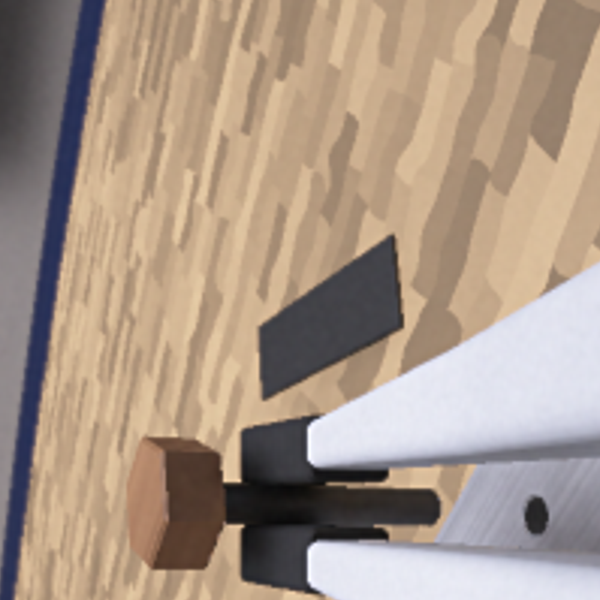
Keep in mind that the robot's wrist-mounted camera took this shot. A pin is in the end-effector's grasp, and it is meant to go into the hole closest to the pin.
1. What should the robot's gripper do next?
Shift the pin 1.3 mm toward the bottom of the picture and 1.7 mm nearer to the camera. Then push it straight in.
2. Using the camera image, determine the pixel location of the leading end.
(434, 507)
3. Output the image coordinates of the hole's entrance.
(534, 516)
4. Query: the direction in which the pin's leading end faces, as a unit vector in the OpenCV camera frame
[0.94, 0.02, 0.33]
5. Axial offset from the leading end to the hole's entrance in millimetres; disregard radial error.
17.1 mm
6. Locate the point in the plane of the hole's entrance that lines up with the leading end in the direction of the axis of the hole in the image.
(527, 507)
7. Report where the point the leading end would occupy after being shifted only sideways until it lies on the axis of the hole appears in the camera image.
(441, 517)
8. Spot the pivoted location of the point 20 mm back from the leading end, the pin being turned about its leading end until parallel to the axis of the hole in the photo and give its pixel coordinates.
(310, 508)
